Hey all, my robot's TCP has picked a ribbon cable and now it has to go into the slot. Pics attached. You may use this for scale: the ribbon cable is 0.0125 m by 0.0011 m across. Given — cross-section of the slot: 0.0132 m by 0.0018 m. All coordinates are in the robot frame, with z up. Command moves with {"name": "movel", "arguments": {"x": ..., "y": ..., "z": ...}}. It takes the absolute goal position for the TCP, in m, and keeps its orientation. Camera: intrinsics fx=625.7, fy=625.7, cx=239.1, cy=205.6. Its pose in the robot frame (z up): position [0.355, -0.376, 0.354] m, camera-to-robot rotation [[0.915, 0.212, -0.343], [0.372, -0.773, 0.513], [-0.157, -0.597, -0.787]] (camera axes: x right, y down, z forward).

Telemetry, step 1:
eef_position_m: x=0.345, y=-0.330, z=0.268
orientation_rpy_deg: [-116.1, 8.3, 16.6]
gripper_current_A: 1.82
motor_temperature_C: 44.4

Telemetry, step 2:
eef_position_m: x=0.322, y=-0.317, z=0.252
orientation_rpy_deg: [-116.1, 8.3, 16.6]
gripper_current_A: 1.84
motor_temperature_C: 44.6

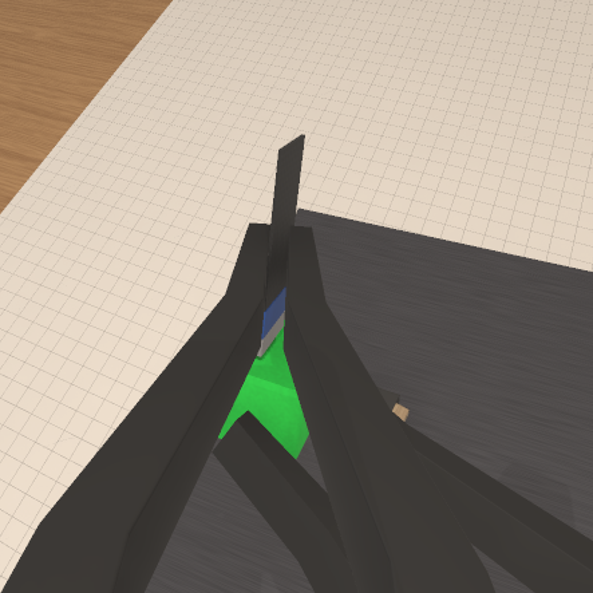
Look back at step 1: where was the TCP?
x=0.345, y=-0.330, z=0.268

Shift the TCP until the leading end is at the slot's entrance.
{"name": "movel", "arguments": {"x": 0.322, "y": -0.317, "z": 0.252}}

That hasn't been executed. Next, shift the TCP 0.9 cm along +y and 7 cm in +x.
{"name": "movel", "arguments": {"x": 0.392, "y": -0.308, "z": 0.252}}
